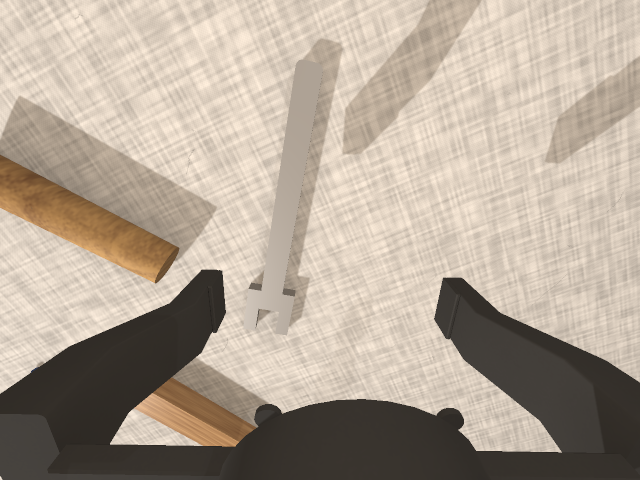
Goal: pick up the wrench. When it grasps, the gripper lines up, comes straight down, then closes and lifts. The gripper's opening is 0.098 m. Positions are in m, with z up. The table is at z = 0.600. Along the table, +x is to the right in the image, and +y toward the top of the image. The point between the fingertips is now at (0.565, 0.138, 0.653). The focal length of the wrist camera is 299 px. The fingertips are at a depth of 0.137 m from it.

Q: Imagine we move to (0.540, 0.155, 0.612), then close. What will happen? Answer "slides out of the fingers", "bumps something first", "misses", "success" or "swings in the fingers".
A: misses

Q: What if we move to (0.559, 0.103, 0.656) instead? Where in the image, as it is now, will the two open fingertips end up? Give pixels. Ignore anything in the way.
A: (218, 358) and (418, 363)

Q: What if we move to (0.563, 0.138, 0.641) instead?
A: (228, 278) and (425, 285)

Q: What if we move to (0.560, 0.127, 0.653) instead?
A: (215, 312) and (423, 318)

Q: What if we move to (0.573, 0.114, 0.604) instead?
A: (264, 285) and (416, 290)

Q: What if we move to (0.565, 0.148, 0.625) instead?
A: (237, 248) and (420, 254)

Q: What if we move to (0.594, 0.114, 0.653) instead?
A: (291, 334) and (490, 340)

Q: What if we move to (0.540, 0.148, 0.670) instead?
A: (143, 293) and (394, 300)
